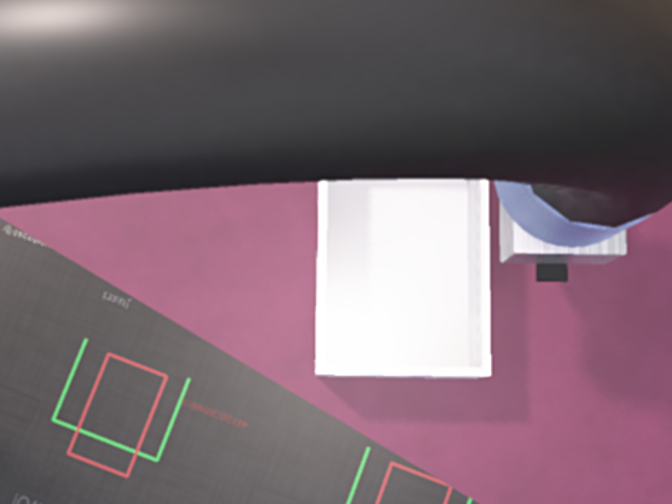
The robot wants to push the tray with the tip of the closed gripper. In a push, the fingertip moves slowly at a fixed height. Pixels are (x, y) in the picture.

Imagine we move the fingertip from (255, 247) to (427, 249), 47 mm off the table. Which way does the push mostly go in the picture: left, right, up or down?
right

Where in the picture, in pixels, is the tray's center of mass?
(398, 256)

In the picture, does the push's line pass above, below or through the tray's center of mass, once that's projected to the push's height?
Through it

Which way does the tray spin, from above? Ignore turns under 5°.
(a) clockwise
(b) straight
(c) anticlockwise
b
